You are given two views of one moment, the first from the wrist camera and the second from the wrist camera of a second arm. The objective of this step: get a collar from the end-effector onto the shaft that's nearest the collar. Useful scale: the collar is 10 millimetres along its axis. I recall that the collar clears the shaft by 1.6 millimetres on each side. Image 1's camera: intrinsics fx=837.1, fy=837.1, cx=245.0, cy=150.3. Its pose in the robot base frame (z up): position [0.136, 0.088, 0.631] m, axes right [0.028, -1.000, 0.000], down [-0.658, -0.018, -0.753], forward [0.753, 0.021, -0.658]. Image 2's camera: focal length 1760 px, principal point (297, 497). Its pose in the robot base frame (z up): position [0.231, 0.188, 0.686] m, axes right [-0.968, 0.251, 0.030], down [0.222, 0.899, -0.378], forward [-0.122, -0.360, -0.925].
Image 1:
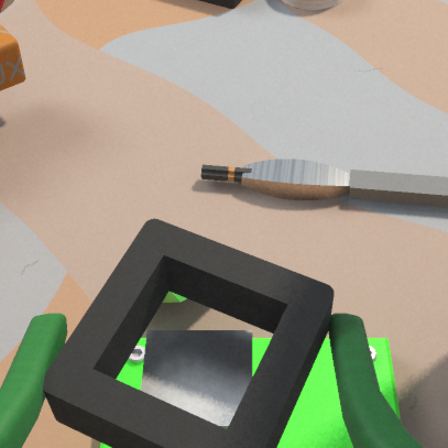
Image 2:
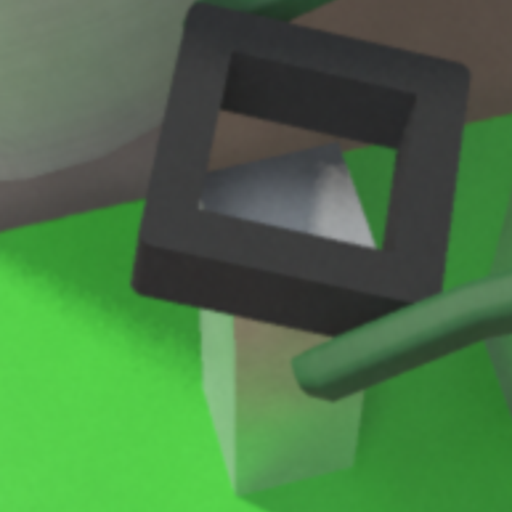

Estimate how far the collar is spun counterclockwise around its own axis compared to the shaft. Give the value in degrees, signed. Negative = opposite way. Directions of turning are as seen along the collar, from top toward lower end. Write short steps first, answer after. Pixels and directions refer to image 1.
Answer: Across its lower end, its midline runs from (106, 330) to (293, 411)
Matched to the shaft, that would run from (92, 369) to (301, 368)
So it's rolled about 25° clockwise
Answer: -25
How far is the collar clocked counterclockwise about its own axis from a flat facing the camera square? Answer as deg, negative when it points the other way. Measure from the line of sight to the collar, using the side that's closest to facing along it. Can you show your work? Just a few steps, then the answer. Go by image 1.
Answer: Across its lower end, its midline runs from (106, 330) to (293, 411)
Square to the camera, that would run from (91, 383) to (299, 355)
So it's rolled about 33° clockwise
Answer: -33
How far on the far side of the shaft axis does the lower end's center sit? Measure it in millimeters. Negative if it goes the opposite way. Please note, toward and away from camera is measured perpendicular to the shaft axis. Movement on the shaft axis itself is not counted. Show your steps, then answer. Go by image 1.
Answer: Image 1: lower end at (196, 369), shaft at (197, 375)
Image 2: lower end at (294, 204), shaft at (287, 221)
Let g be the gap along the axis, d the offset away from image 1's camera, and s the offset to the right in image 1
s ≈ 0.0 mm
In image 1 it looks 0.9 mm out along the axis: 0.56 g + 0.83 d = 0.9
In image 2 it looks 1.7 mm out along the axis: 0.52 g - 0.35 d + 0.78 s = 1.7
Solving: g = 2.8 mm, d = -0.8 mm
Answer: -0.8
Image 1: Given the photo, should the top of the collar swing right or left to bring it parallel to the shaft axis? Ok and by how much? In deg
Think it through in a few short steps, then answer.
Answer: Lower end at (196, 369)
10 mm back along its center line: (192, 334)
If it were straight, that would be at (193, 325)
The difference has a component of 1.6 px left
At about 7.67 px/mm, that's 1.6 / 7.67 = 0.2 mm
Its top leans asin(0.2 / 10) = 1° that way, so its lower end points right
Answer: 1 degree right
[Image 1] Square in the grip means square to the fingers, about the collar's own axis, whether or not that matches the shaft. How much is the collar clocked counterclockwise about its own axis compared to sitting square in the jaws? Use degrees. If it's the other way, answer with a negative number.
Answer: -25
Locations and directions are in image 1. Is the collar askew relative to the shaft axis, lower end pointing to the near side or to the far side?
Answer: far side
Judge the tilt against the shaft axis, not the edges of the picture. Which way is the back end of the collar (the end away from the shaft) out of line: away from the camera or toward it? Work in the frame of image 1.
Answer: Toward it
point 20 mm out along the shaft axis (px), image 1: (191, 284)
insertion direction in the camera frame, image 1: [0.00, 0.75, 0.66]
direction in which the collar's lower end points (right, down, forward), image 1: [0.01, 0.65, 0.76]
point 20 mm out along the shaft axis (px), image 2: (292, 108)
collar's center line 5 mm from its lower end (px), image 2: (303, 177)
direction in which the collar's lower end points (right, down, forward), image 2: [-0.17, 0.40, 0.90]
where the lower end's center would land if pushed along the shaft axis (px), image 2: (294, 219)
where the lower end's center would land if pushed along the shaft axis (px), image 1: (197, 380)
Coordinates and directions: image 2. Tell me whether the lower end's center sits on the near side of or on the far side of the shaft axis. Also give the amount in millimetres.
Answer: 0.3 mm to the far side
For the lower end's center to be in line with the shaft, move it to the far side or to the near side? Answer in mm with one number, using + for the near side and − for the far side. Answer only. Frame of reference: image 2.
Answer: 0.3
